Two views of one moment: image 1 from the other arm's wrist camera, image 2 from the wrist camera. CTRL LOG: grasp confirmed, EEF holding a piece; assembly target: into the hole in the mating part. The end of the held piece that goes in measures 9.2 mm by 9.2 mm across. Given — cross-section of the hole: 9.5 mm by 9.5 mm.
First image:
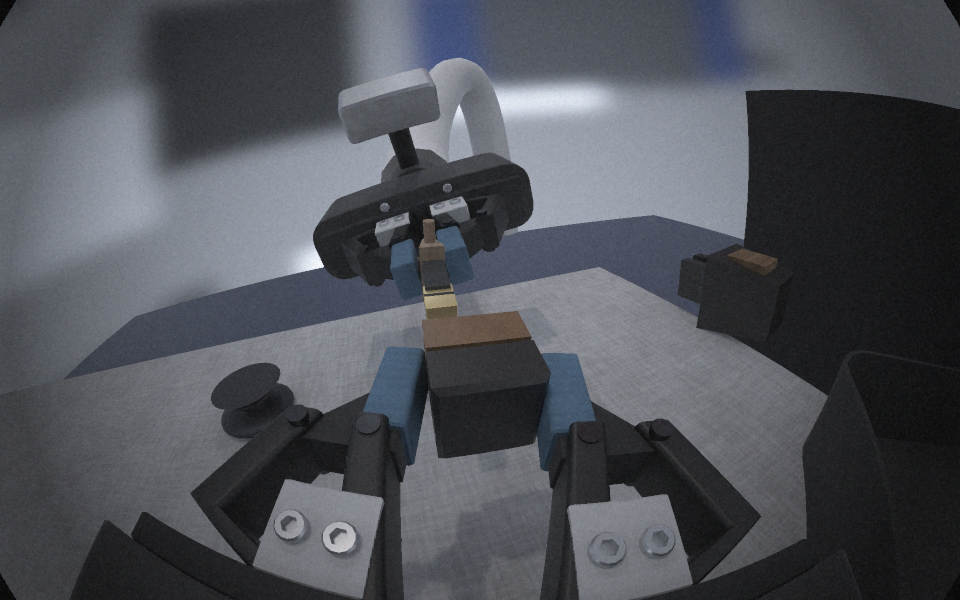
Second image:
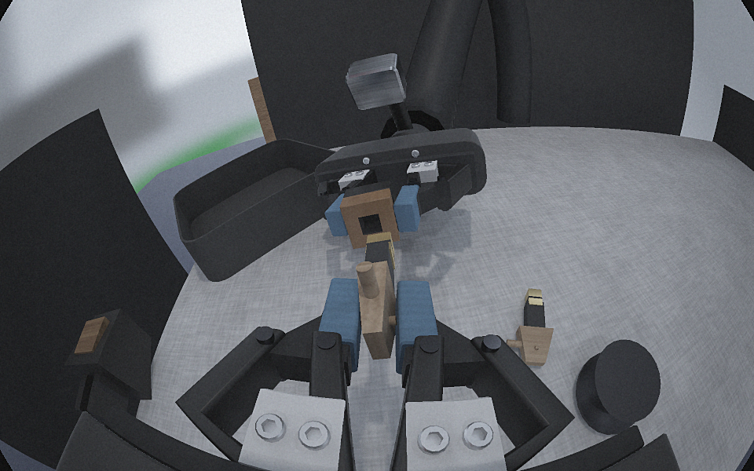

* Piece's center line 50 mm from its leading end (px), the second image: (377, 344)
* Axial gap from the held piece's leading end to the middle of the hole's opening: 16.5 mm
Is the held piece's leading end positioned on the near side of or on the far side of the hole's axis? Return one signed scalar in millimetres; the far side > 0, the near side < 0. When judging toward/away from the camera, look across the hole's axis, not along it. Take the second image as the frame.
-1.0
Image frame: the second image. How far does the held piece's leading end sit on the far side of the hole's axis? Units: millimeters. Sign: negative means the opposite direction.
-1.0
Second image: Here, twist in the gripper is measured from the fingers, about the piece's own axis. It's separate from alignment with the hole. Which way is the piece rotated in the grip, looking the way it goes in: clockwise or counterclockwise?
counterclockwise
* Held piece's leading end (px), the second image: (381, 242)
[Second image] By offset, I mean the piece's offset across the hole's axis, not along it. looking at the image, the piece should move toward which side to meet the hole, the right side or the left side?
the left side
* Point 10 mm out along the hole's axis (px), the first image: (463, 329)
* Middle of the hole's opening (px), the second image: (370, 224)
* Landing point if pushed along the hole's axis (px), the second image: (381, 223)
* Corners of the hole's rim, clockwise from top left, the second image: (357, 217), (378, 213), (382, 231), (363, 235)
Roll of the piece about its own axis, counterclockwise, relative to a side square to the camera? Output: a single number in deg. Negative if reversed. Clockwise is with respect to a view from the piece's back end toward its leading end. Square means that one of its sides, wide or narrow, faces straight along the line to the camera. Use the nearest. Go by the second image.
13
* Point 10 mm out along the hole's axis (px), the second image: (369, 235)
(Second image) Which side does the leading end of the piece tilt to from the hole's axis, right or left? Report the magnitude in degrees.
0°
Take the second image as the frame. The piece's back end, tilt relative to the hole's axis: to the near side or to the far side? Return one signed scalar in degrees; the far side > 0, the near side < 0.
0
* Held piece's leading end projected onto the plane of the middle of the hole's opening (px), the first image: (450, 355)
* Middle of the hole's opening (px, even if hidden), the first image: (469, 352)
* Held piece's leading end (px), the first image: (442, 319)
